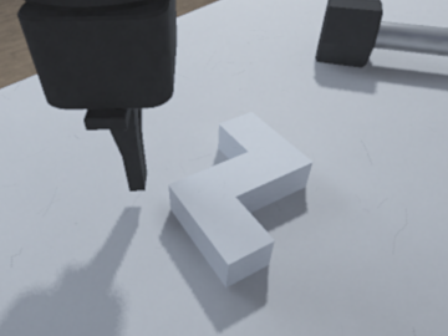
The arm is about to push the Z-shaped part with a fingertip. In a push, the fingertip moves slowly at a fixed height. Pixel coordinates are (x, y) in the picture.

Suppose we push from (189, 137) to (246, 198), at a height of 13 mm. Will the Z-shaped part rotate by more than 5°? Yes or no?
Yes
